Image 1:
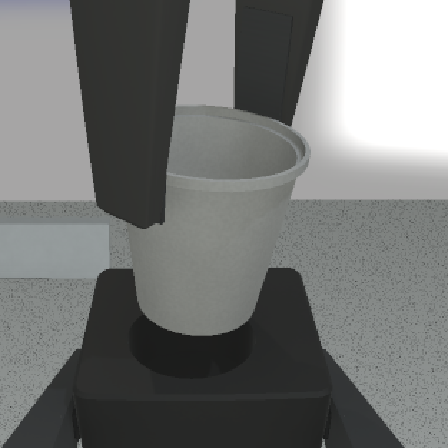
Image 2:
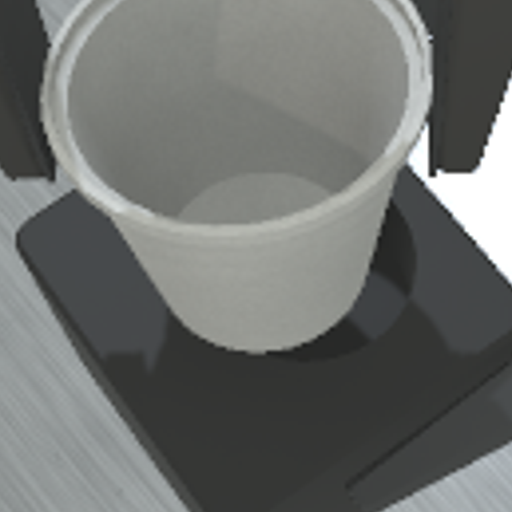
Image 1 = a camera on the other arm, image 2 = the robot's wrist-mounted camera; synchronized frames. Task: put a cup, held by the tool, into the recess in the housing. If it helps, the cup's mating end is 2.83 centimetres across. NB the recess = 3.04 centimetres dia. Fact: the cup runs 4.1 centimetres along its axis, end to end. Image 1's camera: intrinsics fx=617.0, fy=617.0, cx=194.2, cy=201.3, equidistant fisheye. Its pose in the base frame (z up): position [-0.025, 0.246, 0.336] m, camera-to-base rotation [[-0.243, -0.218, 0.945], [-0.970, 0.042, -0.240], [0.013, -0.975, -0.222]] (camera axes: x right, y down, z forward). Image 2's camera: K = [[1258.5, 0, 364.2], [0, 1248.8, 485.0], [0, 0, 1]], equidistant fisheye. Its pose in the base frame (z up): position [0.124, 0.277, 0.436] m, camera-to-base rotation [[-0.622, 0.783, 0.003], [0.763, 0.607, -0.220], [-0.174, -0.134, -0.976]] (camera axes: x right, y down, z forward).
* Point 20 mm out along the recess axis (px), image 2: [302, 194]
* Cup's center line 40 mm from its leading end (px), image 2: [235, 75]
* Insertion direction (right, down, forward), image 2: [-0.01, 0.25, 0.97]
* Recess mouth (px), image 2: [307, 260]
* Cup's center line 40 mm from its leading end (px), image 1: [209, 142]
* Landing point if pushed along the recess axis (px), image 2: [265, 278]
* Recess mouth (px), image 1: [191, 336]
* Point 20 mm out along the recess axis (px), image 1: [191, 264]
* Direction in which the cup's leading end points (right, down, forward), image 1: [-0.07, 0.88, 0.46]
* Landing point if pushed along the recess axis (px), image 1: [196, 321]
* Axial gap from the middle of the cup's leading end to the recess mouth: 6.9 mm
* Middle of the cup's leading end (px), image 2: [262, 257]

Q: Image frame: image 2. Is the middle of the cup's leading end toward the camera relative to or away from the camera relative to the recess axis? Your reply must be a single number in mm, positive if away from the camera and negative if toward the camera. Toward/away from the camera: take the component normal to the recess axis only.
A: -1.9
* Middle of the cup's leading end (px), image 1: [196, 298]

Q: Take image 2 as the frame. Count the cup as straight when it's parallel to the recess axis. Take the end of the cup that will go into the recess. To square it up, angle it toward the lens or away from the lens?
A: Away from the lens

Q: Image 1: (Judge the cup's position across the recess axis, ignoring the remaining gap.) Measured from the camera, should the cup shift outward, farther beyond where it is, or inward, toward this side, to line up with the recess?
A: Inward
